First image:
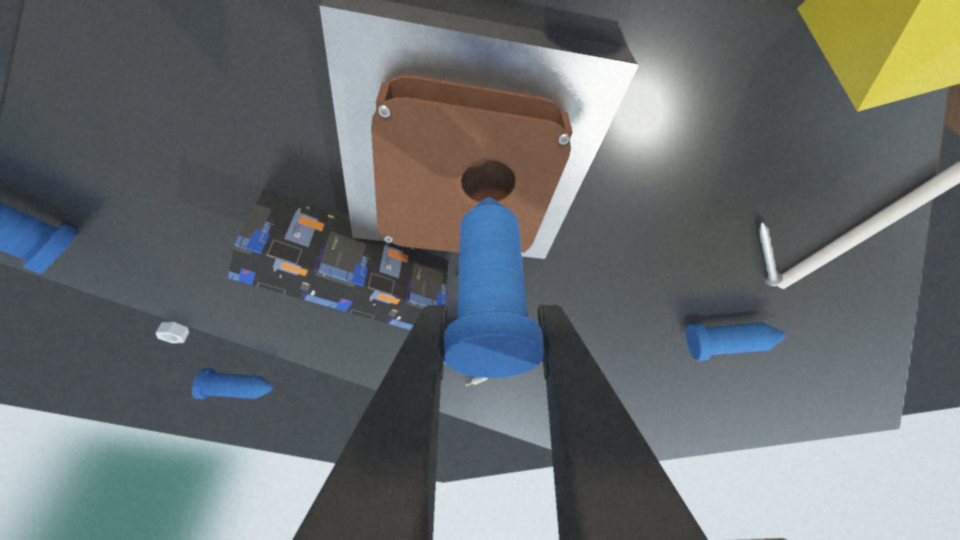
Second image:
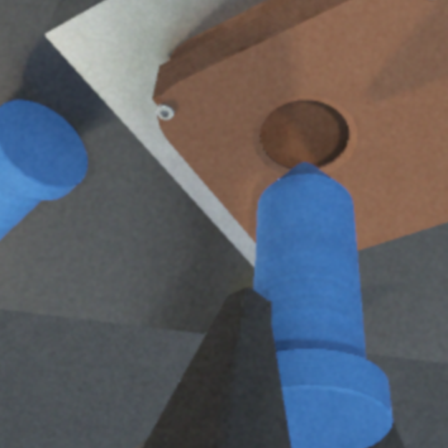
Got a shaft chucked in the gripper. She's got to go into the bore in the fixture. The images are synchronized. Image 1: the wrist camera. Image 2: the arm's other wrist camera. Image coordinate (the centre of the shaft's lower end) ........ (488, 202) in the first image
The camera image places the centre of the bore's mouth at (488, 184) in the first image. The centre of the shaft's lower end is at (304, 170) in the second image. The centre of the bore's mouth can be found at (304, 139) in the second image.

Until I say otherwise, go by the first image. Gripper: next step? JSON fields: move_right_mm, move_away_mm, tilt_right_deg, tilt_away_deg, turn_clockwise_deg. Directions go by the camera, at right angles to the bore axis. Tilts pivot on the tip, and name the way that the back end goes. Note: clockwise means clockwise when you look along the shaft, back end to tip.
{"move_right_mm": 0.0, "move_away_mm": 0.2, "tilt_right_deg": 0, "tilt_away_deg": 0, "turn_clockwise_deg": 0}
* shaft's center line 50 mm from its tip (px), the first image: (491, 302)
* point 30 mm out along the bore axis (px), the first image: (489, 234)
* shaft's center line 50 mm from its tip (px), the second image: (307, 334)
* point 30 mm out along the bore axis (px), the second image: (306, 221)
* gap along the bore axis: 12 mm
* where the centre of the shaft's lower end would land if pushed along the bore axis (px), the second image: (304, 139)
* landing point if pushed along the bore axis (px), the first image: (488, 183)
